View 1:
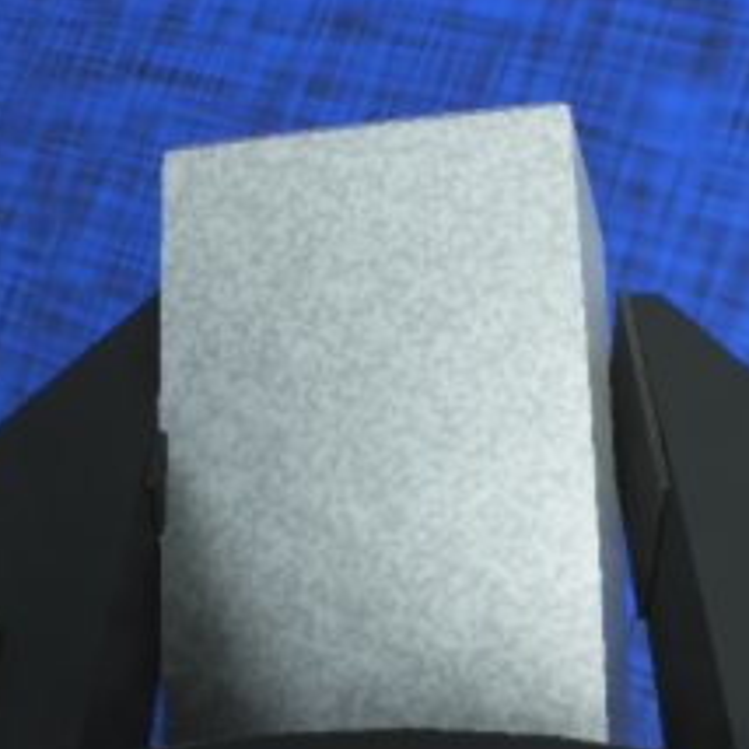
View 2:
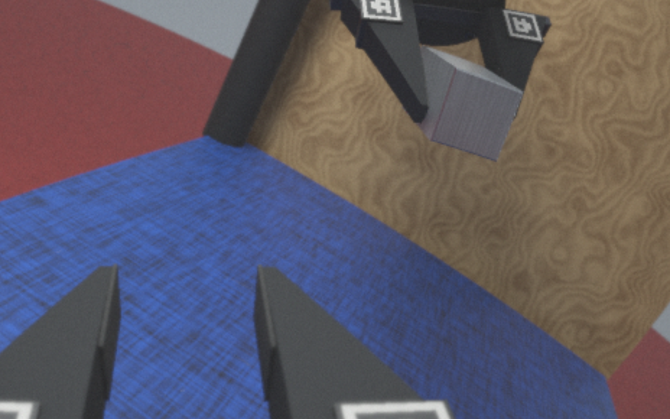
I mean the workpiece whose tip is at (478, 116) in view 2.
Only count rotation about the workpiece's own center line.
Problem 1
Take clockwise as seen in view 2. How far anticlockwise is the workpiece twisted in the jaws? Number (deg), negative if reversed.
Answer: -12

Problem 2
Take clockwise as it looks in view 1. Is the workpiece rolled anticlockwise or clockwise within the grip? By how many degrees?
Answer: anticlockwise, 12 deg
